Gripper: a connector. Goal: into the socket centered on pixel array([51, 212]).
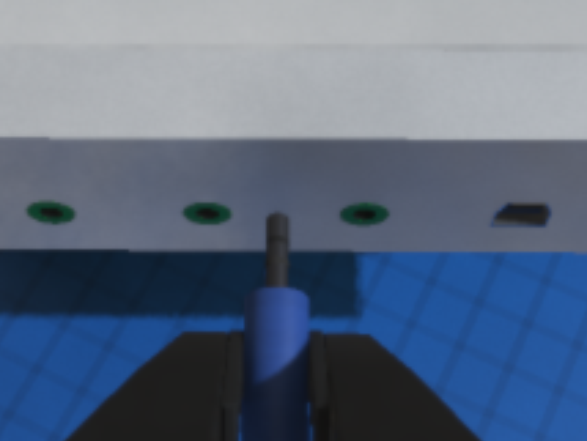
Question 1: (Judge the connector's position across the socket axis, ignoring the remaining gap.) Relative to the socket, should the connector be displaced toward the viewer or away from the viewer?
Away from the viewer
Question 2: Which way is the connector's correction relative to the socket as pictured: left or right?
Left
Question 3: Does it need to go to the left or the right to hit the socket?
left
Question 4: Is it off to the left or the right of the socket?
right
